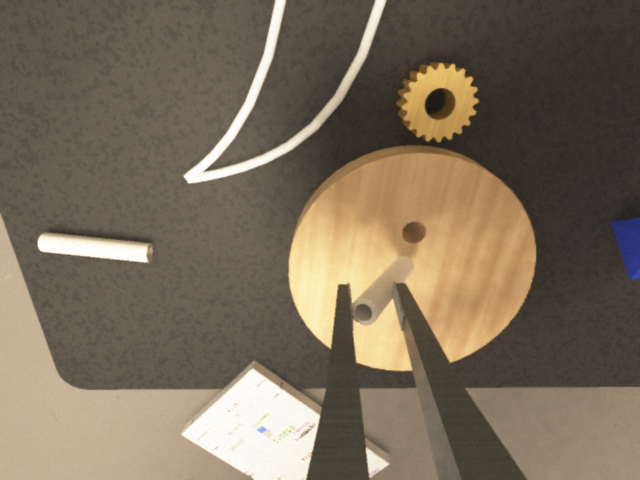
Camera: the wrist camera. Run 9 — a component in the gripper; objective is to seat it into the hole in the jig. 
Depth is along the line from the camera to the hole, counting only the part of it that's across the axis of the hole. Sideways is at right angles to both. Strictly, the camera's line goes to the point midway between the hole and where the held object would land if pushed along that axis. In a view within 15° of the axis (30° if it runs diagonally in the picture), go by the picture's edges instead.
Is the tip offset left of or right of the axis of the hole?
Left
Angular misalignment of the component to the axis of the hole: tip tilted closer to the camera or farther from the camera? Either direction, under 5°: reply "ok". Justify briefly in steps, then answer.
Tip at (403, 266)
50 mm back along its center line: (369, 305)
If it were straight, that would be at (425, 330)
The difference has a component of 34.1 px closer to the camera
At about 2.32 px/mm, that's 34.1 / 2.32 = 14.7 mm
Its tail end leans asin(14.7 / 50) = 17° that way, so its tip points farther from the camera
Final answer: Farther
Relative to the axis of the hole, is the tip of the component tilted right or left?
Right
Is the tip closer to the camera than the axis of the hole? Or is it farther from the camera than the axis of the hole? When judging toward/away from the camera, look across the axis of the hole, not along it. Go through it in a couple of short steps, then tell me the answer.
Tip at (403, 266), hole at (414, 233)
Gap along the axis ≈ 11.8 mm
Pushed straight in, it lands at (400, 255)
Its miss has a component of 15.6 px farther from the camera
Scale that way ≈ 1.84 px/mm
Offset = 15.6 / 1.84 = 8.5 mm
Final answer: Farther
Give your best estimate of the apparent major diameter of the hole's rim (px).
24 px
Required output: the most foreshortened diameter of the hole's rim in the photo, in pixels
21 px
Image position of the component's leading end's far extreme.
(406, 276)
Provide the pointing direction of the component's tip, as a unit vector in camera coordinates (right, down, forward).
[0.43, -0.23, 0.87]
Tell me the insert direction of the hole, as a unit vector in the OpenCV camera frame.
[0.02, -0.41, 0.91]
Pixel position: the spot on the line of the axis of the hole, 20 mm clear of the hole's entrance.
(422, 251)
